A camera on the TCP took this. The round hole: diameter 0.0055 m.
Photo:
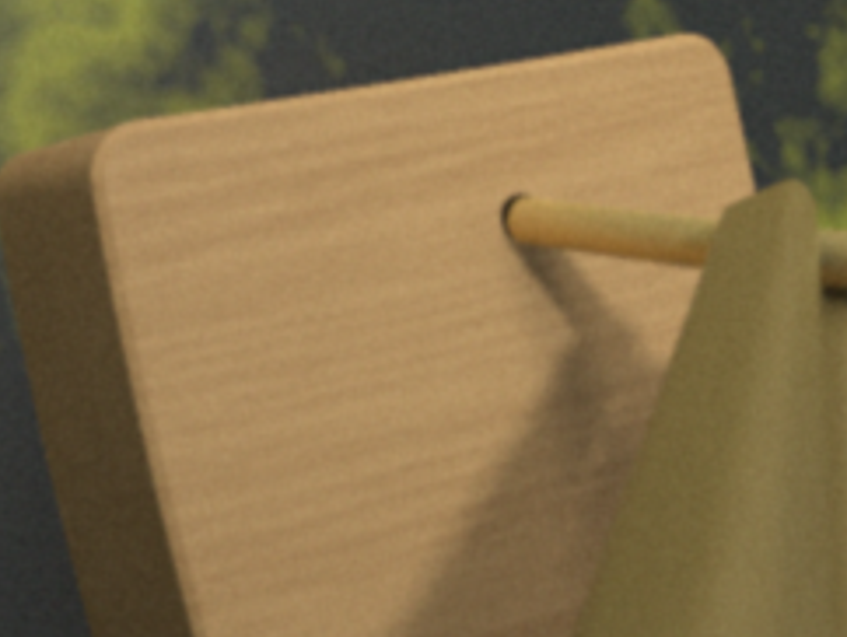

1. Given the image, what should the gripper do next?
Swing the grasped dowel's tail end 8° up in the image and 7° toward the camera, pivoting on its tip. Then push it straight in.
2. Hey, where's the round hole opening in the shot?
[521, 217]
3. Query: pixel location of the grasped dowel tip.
[527, 220]
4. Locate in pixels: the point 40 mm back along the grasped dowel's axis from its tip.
[787, 253]
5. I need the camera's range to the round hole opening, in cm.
19.1 cm
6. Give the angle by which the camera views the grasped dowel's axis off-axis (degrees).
37°
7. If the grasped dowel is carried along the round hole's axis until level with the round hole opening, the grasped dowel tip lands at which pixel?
[518, 221]
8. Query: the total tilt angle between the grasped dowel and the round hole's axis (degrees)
10°
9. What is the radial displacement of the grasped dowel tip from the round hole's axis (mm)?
1 mm
